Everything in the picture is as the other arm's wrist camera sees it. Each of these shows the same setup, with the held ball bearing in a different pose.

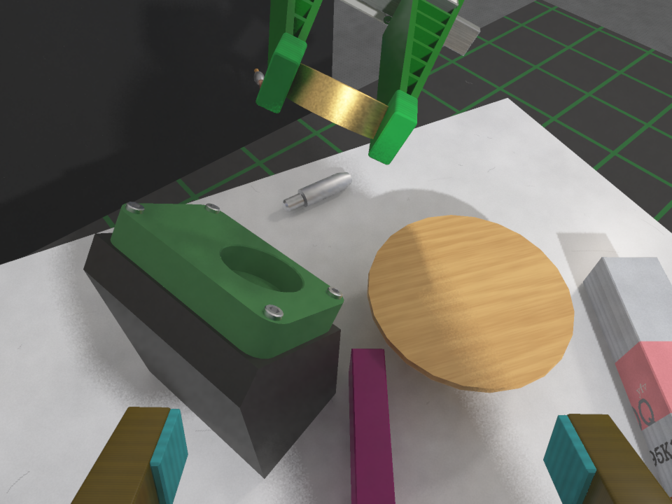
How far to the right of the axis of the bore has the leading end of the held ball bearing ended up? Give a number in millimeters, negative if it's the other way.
0.0
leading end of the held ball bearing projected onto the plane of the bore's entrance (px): (263, 267)
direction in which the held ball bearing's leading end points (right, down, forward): [-0.42, 0.86, 0.29]

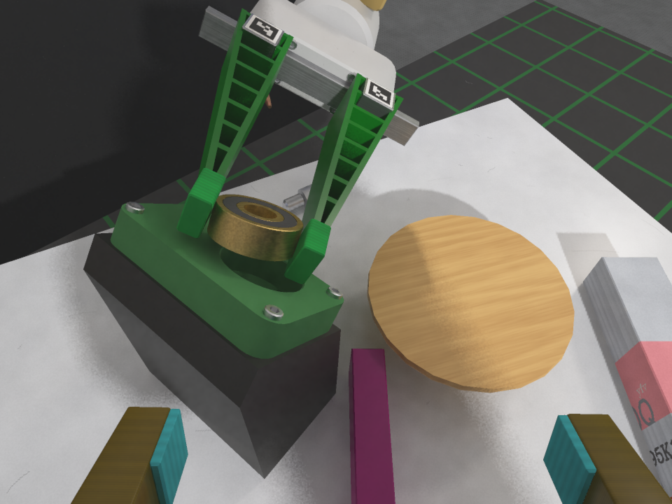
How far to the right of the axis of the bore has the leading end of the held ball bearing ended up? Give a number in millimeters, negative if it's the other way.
-7.9
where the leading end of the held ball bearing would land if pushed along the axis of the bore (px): (243, 259)
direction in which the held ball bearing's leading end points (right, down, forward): [-0.33, 0.89, 0.30]

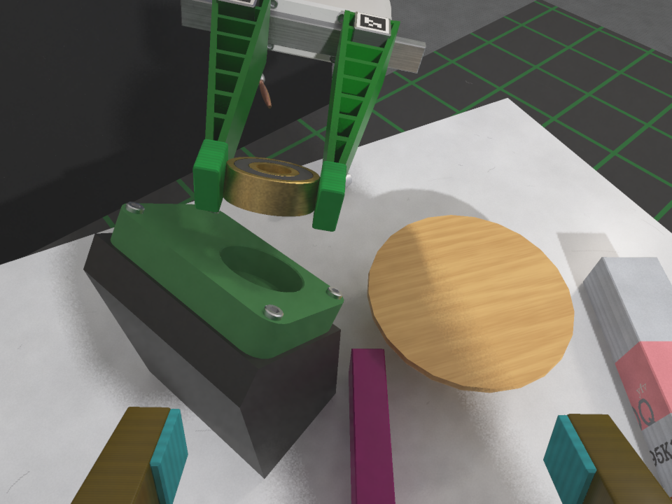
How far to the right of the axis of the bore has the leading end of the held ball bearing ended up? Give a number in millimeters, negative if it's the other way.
-7.6
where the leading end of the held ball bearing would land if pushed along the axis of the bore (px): (243, 260)
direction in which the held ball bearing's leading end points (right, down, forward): [-0.18, 0.92, 0.35]

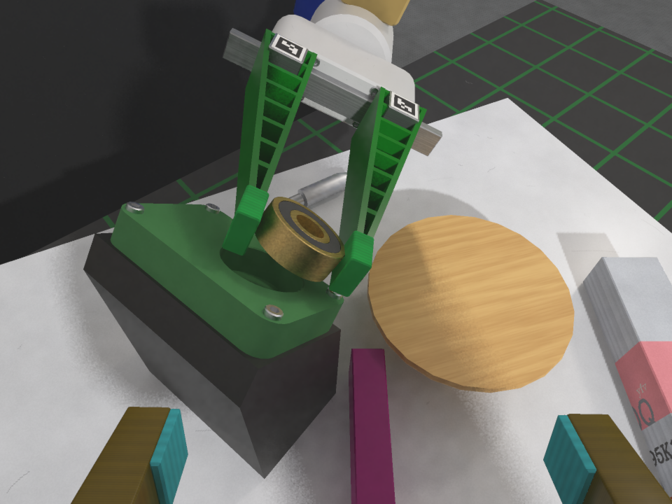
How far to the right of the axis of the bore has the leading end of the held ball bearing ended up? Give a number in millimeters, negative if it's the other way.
6.9
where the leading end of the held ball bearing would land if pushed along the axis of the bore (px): (279, 276)
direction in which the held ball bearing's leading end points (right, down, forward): [-0.61, 0.72, 0.33]

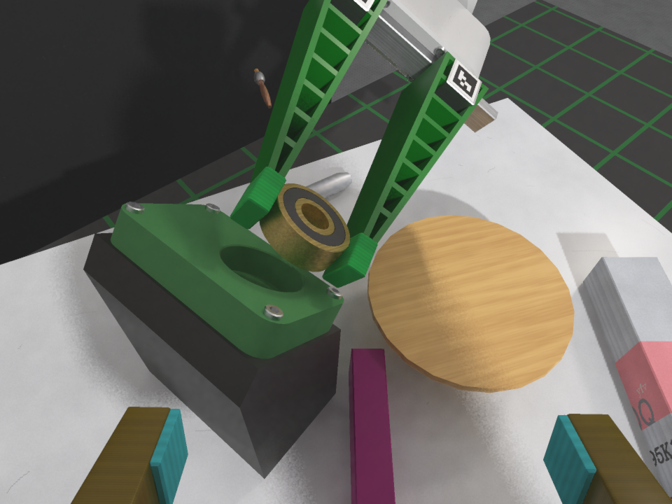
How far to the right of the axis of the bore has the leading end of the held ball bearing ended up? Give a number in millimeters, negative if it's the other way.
6.8
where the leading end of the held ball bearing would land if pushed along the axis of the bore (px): (280, 272)
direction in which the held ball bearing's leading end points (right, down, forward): [-0.61, 0.62, 0.50]

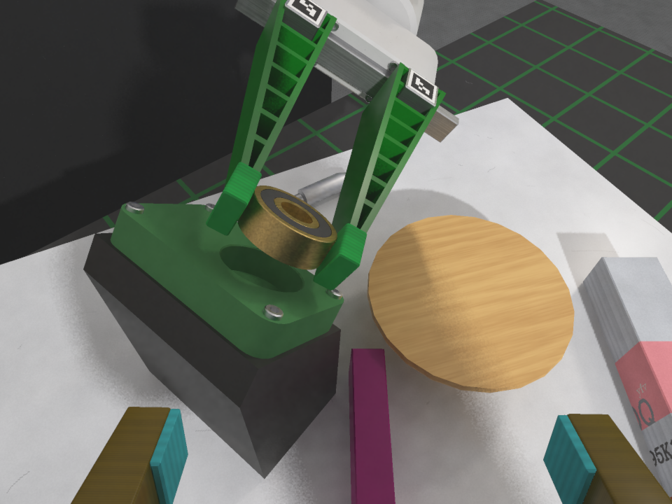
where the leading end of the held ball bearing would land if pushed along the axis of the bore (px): (262, 278)
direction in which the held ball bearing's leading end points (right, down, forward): [-0.53, 0.79, 0.33]

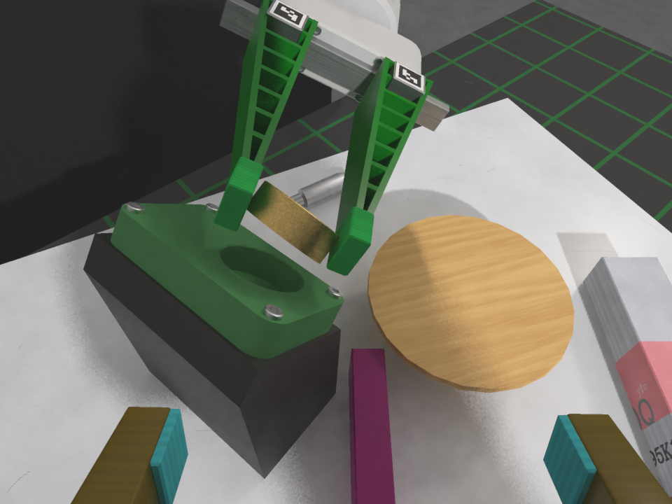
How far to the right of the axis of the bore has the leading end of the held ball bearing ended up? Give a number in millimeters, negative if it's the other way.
1.8
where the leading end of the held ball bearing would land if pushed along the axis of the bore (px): (263, 277)
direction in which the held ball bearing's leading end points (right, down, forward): [-0.60, 0.80, -0.01]

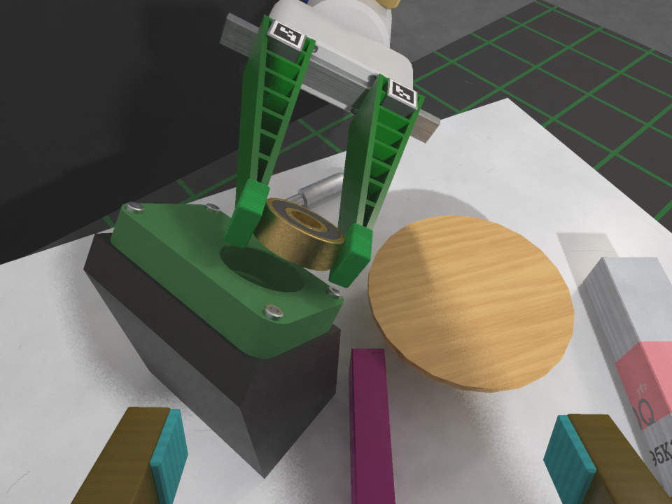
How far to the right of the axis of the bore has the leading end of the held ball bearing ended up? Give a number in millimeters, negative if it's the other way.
6.8
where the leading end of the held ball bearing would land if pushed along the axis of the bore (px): (280, 273)
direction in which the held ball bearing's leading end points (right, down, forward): [-0.46, 0.84, 0.27]
